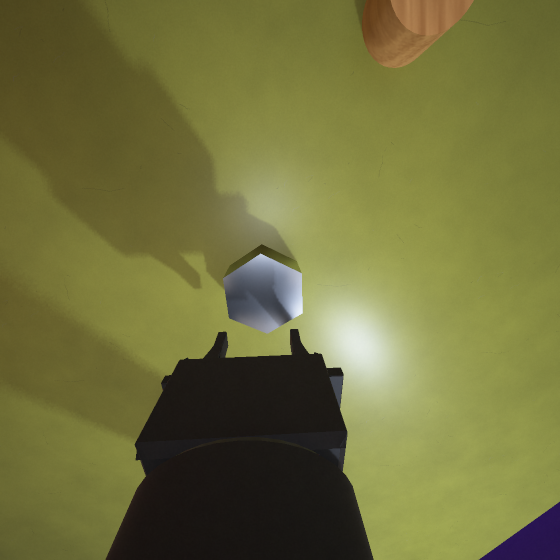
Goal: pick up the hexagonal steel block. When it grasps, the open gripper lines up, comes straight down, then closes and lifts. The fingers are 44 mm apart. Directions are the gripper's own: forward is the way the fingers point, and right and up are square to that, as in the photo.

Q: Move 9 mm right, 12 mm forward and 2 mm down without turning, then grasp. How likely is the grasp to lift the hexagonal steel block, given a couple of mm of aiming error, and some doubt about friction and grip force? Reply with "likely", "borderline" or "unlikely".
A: unlikely

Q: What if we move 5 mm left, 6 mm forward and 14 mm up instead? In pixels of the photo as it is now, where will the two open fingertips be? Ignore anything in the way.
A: [219, 317] and [281, 314]

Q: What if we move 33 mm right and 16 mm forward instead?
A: [273, 324] and [329, 322]
